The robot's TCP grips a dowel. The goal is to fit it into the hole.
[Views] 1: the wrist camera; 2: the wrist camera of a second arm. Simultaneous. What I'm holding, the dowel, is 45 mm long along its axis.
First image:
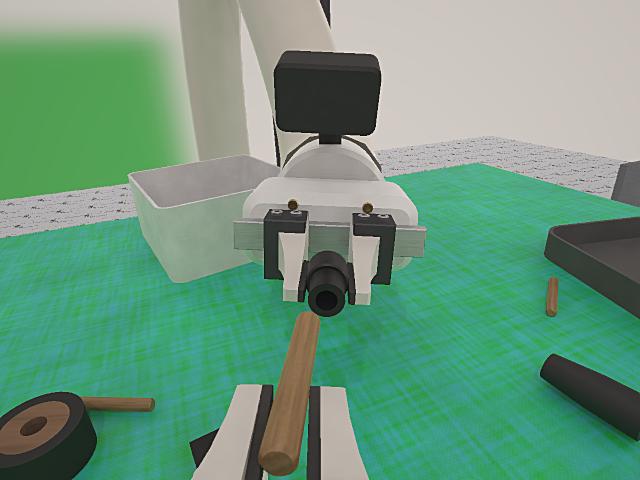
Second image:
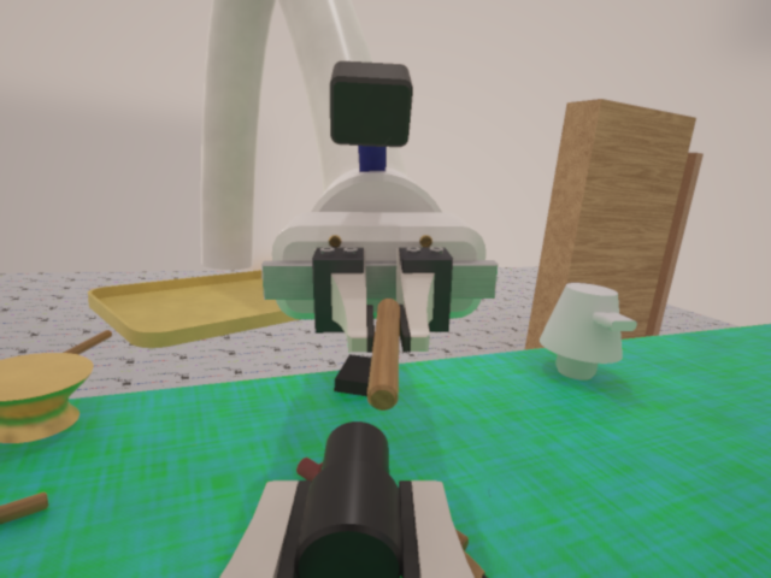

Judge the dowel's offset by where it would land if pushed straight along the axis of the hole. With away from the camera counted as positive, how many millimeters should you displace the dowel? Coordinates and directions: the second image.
1 mm

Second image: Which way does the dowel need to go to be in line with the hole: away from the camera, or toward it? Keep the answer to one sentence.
It needs to go away from the camera.

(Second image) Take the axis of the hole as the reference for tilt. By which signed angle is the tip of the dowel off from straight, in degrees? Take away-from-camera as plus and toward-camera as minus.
+3°

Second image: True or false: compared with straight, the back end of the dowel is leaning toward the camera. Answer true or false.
true

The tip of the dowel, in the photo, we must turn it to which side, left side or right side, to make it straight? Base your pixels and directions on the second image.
right

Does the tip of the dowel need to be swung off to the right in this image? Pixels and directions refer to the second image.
Yes.

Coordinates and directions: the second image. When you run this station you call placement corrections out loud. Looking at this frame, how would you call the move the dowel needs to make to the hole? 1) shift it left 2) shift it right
1
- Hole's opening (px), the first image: (326, 300)
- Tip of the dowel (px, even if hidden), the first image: (308, 320)
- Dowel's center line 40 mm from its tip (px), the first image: (283, 437)
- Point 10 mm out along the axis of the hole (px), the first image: (325, 318)
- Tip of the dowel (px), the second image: (382, 399)
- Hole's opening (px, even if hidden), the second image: (357, 447)
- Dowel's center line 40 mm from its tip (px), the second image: (388, 315)
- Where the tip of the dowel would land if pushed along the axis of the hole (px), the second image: (382, 443)
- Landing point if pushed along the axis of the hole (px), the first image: (311, 296)
